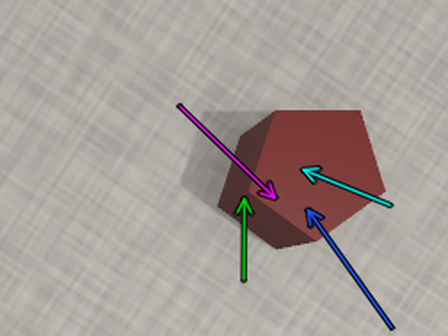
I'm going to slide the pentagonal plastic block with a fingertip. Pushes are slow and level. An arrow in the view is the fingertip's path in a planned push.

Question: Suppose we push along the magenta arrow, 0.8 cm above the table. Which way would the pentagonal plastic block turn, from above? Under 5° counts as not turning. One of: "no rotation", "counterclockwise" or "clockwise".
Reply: counterclockwise
